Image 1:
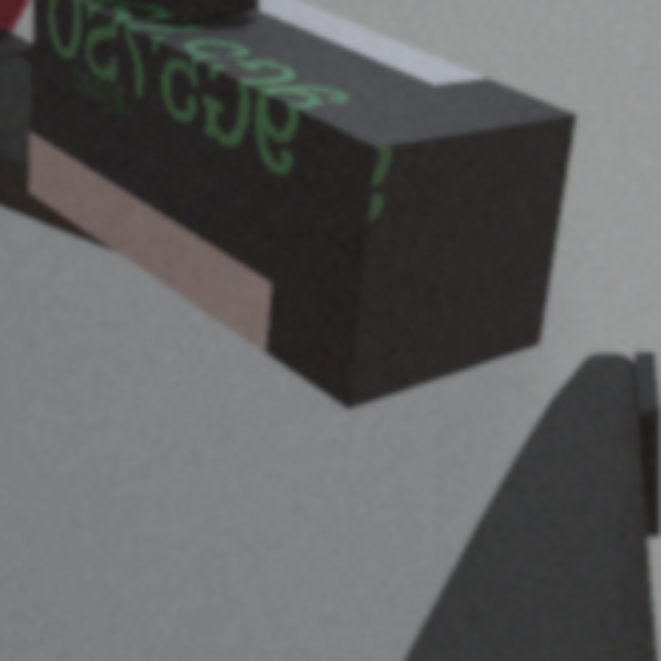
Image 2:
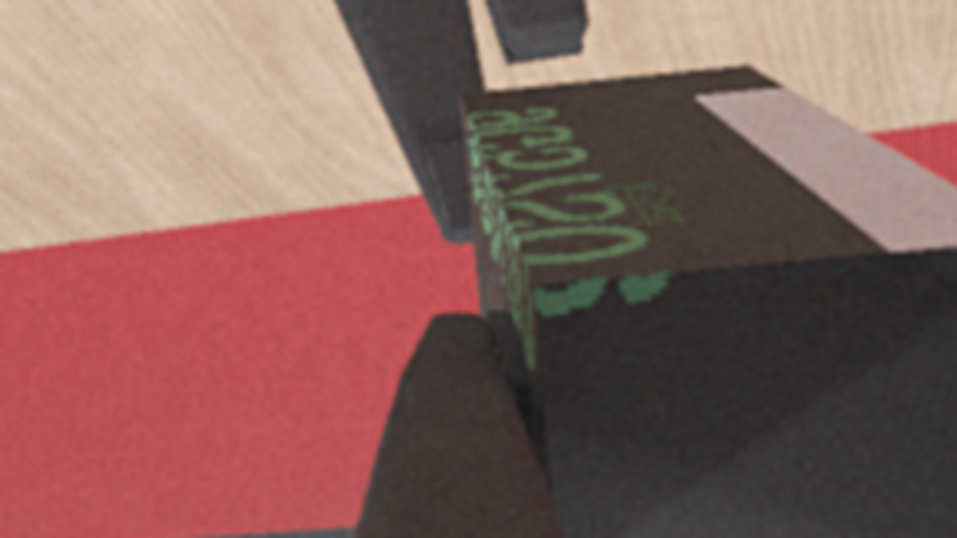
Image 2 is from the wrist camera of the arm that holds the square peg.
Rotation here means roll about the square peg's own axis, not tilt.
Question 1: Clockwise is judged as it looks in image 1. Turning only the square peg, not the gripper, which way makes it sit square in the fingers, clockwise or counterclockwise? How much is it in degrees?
counterclockwise, 5.6°

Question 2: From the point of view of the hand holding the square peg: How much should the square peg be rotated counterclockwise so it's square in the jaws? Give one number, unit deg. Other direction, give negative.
-5.6

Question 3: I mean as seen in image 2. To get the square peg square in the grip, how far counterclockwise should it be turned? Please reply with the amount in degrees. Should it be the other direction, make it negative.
-5.6

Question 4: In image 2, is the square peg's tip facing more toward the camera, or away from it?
away

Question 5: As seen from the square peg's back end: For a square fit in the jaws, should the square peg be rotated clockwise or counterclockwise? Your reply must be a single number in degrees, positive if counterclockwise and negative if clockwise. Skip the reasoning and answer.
-5.6
